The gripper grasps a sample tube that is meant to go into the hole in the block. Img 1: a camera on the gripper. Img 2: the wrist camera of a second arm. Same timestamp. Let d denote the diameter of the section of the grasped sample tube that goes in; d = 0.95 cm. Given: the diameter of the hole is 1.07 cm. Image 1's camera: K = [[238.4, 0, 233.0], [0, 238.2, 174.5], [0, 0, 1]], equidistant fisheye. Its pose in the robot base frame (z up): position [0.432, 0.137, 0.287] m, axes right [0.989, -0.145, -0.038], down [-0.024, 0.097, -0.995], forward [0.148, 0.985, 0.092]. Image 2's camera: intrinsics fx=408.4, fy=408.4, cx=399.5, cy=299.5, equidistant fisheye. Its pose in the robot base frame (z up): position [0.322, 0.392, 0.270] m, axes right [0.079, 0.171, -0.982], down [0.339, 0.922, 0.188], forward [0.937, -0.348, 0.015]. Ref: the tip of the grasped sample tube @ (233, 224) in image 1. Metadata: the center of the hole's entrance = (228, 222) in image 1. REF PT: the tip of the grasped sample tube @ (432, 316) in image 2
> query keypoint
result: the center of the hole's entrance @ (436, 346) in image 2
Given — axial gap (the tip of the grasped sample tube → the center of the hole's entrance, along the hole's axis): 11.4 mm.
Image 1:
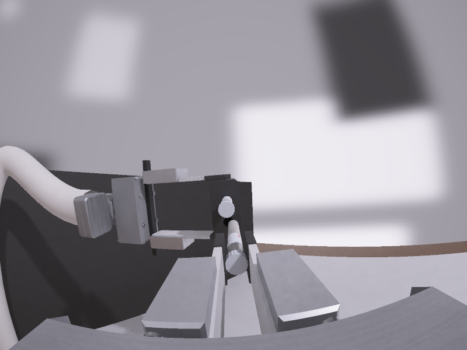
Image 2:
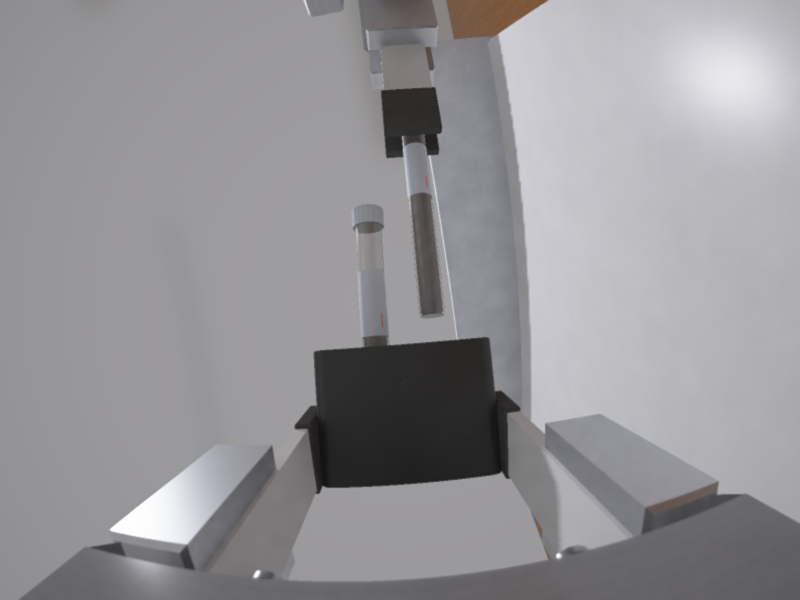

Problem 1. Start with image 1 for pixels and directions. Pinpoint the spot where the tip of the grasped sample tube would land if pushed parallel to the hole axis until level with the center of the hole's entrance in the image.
(233, 222)
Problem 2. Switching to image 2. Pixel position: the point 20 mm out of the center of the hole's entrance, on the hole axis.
(430, 290)
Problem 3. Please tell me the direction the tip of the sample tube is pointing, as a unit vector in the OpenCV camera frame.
[0.08, 0.97, -0.22]
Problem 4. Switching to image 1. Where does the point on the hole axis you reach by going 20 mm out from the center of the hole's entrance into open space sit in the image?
(228, 227)
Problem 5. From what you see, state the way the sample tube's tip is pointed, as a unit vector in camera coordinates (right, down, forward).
[-0.02, -0.01, 1.00]
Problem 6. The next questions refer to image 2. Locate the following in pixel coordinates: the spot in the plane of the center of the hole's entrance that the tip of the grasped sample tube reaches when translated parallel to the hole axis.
(435, 347)
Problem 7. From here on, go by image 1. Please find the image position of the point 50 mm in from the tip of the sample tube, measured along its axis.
(234, 240)
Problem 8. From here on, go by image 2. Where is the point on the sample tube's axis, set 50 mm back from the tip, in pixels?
(419, 191)
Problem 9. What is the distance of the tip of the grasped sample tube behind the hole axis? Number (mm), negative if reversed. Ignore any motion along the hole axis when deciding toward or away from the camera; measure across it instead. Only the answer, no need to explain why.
4.0
